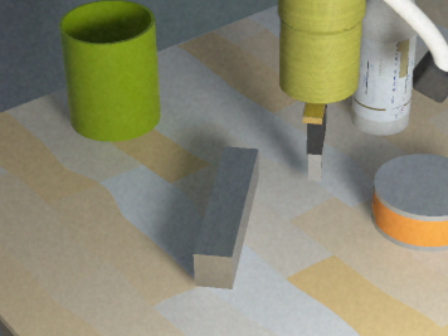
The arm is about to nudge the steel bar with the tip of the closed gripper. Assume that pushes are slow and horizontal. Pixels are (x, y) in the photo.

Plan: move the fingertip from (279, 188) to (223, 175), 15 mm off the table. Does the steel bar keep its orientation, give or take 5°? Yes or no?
No
